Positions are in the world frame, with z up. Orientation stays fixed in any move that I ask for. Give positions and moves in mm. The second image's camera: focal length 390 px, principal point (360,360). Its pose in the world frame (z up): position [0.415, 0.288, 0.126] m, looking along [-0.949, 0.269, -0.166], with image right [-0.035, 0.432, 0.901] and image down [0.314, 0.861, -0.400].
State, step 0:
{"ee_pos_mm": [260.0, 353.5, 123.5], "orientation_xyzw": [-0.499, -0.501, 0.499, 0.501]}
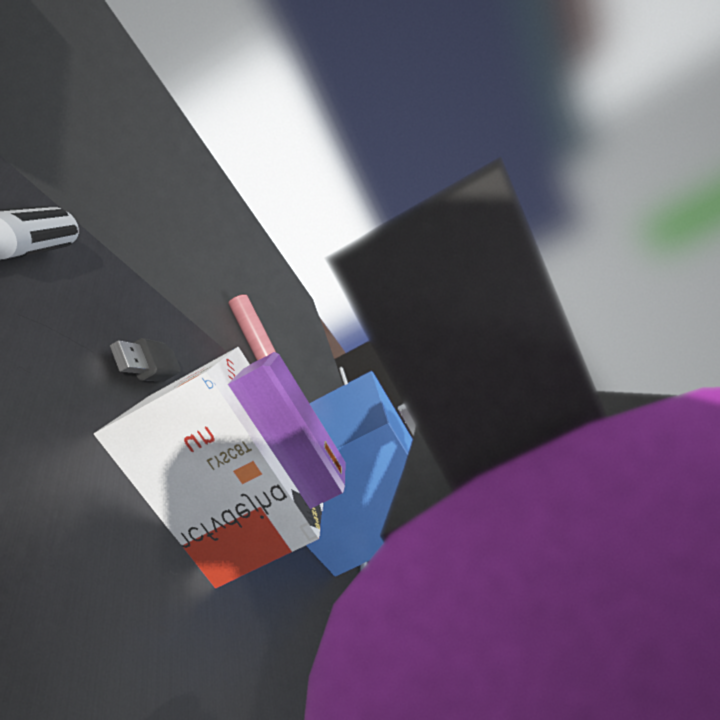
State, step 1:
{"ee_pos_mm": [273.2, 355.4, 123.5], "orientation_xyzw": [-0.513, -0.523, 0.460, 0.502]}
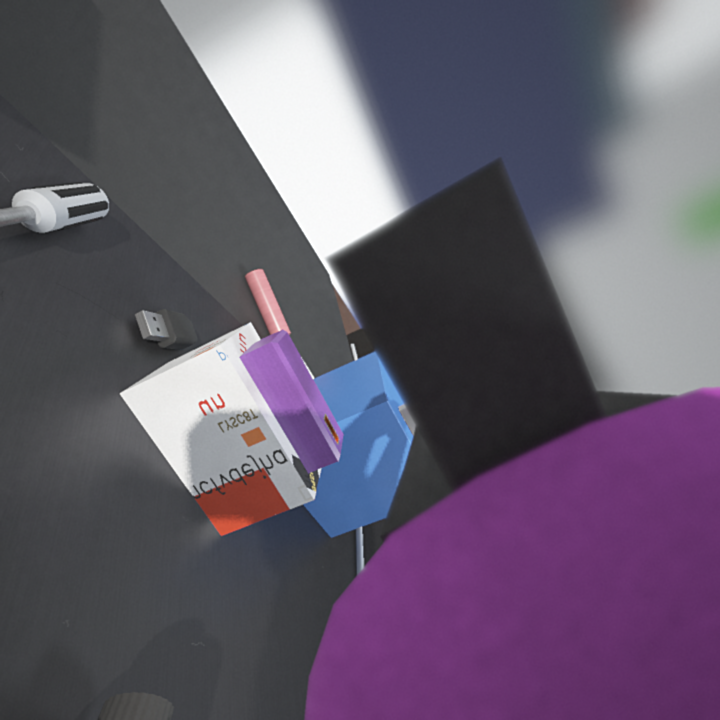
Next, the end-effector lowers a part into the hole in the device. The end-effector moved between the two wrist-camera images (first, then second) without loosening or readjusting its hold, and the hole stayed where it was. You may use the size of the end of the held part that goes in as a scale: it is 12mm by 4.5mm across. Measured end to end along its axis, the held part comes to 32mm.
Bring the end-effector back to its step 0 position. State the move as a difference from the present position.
[-13.2, -1.9, 0.0]
